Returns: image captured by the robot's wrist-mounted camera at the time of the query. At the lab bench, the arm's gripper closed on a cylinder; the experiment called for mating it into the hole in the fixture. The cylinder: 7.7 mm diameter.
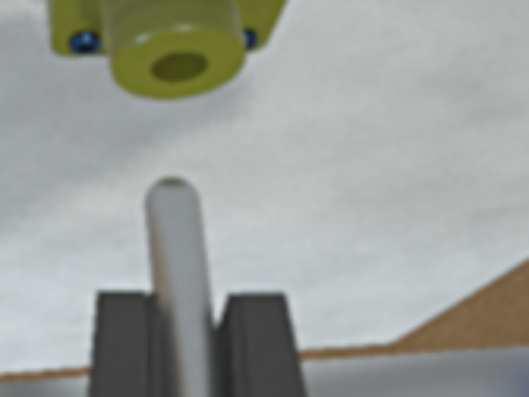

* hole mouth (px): (179, 67)
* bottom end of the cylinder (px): (169, 180)
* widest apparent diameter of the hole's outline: 59 px
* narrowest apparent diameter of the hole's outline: 30 px
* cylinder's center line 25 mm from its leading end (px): (187, 357)
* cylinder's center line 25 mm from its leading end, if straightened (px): (196, 360)
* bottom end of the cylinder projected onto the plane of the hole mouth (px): (156, 94)
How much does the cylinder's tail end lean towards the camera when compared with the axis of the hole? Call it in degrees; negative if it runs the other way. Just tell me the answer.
5
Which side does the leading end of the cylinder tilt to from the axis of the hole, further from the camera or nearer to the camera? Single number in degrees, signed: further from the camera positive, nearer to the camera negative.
5
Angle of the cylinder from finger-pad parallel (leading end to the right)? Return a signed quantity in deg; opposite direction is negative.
-3
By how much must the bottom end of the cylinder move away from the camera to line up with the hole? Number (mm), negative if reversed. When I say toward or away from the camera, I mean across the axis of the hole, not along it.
-6.1
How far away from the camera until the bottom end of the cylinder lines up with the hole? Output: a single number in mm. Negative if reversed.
-6.1
